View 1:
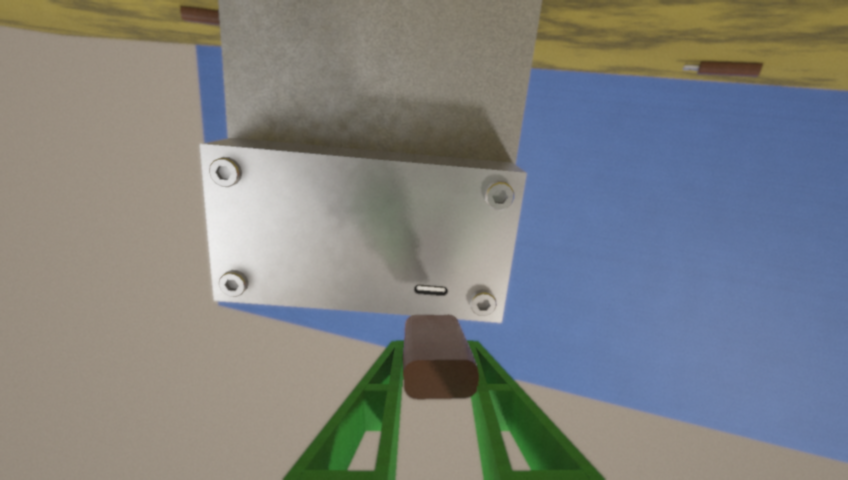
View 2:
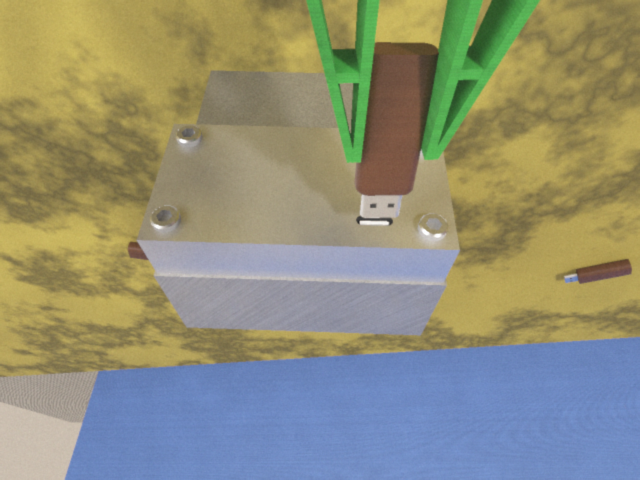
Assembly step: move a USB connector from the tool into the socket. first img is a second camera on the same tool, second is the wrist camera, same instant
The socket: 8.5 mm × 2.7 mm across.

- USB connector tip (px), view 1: (430, 319)
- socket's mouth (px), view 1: (431, 290)
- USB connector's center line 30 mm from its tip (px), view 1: (439, 370)
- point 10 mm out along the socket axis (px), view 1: (431, 310)
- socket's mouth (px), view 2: (374, 220)
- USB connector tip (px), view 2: (379, 214)
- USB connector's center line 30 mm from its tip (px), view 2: (399, 71)
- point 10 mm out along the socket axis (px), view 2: (379, 192)
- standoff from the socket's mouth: 7 mm
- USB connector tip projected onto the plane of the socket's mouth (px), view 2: (375, 234)
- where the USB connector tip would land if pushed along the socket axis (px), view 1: (429, 304)
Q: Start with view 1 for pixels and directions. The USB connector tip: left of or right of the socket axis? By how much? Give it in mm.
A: 0 mm
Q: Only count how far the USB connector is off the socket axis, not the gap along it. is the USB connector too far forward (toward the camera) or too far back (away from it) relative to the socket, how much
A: too far back, 4 mm
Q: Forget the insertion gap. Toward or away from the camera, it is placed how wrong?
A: Too far away from the camera
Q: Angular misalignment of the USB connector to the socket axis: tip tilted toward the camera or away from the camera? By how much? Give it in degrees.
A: away, 14.9°
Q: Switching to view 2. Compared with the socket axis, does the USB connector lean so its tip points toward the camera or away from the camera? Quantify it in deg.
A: toward, 14.9°
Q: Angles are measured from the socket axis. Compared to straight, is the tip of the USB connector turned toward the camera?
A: Yes
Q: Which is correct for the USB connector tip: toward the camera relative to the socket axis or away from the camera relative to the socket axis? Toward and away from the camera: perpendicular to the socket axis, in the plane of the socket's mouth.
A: toward
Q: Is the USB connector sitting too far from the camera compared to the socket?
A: No
